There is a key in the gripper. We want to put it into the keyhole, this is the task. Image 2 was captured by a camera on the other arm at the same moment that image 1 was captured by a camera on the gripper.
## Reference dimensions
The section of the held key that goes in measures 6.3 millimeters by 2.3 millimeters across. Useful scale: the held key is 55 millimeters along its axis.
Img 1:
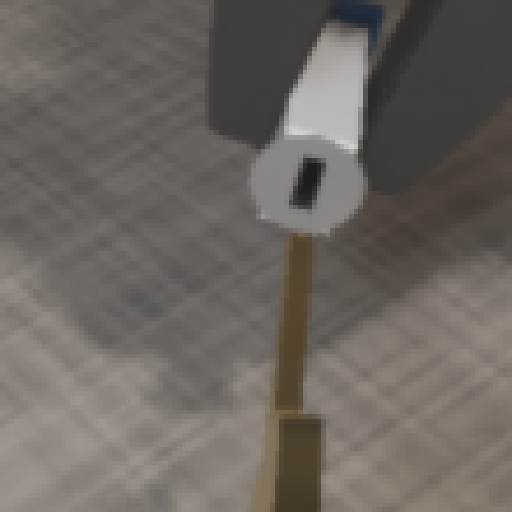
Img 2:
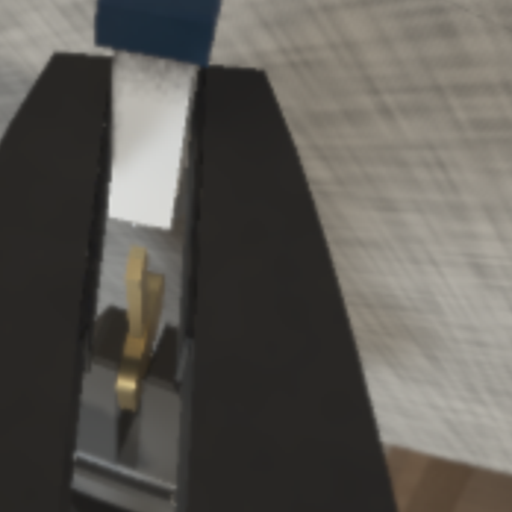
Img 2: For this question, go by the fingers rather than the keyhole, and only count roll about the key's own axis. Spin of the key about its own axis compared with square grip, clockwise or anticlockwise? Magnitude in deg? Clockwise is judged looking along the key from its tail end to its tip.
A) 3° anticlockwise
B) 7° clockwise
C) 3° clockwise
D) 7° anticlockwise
B
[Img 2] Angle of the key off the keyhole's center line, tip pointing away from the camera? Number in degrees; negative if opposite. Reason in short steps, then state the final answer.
Tip at (137, 252)
50 mm back along its center line: (142, 352)
If it were straight, that would be at (127, 374)
The difference has a component of 22.6 px further from the camera
At about 4.63 px/mm, that's 22.6 / 4.63 = 4.9 mm
Its tail end leans asin(4.9 / 50) = 6° that way, so its tip points nearer to the camera
So: -6
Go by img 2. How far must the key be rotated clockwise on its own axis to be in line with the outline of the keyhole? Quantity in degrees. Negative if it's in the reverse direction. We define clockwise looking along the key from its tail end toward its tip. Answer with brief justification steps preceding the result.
Across its tip, its midline runs from (129, 250) to (145, 254)
Matched to the keyhole, that would run from (129, 250) to (145, 253)
So it's rolled about 2° anticlockwise
So: 2
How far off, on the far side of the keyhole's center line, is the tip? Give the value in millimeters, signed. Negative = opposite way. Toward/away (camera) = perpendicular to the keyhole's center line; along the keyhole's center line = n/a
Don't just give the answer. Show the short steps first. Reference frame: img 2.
Img 2: tip at (137, 252), keyhole at (148, 186)
Img 1: tip at (298, 240), keyhole at (307, 184)
Let g be the gap along the axis, d the offset away from img 2's camera, and s the offset to the right in img 2
s ≈ -0.6 mm
In img 2 it looks 9.7 mm out along the axis: 0.56 g - 0.83 d = 9.7
In img 1 it looks 5.6 mm out along the axis: 0.5 g + 0.84 d + 0.22 s = 5.6
Solving: g = 14.6 mm, d = -1.9 mm
So: -1.9
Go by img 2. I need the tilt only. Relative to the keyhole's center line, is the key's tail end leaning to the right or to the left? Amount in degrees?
right, 3°
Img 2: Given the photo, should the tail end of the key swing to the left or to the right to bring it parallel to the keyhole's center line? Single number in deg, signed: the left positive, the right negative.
3
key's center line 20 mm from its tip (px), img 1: (285, 383)
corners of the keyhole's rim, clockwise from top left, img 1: (303, 155), (327, 161), (311, 211), (288, 206)
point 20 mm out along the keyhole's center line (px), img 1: (293, 287)
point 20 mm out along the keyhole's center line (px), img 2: (141, 259)
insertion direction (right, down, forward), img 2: [0.08, -0.62, -0.78]
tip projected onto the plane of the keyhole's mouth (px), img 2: (142, 197)
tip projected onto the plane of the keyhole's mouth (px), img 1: (308, 168)
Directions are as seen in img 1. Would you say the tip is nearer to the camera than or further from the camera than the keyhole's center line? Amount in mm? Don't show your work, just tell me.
nearer, 2.0 mm
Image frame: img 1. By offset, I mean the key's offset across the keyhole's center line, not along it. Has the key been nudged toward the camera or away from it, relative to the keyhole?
Toward it
